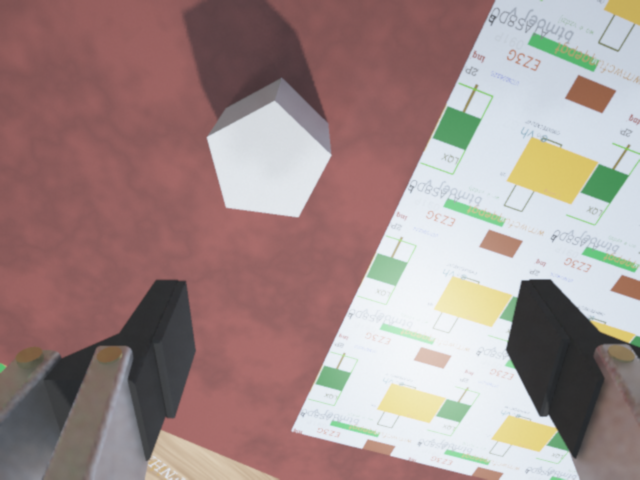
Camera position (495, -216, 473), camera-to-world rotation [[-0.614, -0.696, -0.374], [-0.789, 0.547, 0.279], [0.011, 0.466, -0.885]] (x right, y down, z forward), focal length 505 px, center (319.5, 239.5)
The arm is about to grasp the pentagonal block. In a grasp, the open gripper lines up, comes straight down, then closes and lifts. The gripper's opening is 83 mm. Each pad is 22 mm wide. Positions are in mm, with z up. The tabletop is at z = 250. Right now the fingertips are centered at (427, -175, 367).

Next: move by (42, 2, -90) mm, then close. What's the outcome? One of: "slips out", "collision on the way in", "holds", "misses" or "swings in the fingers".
holds

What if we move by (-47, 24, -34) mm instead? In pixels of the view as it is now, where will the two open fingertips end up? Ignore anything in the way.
(255, 375) and (481, 374)

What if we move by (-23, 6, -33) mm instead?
(248, 310) and (493, 310)

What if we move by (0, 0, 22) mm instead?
(170, 376) and (546, 374)

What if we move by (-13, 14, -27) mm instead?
(208, 314) and (465, 313)

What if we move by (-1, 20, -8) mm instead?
(150, 338) and (442, 337)

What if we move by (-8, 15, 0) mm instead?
(173, 362) and (478, 361)

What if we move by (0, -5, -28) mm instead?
(222, 253) and (495, 253)

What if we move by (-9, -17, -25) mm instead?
(271, 256) and (546, 256)
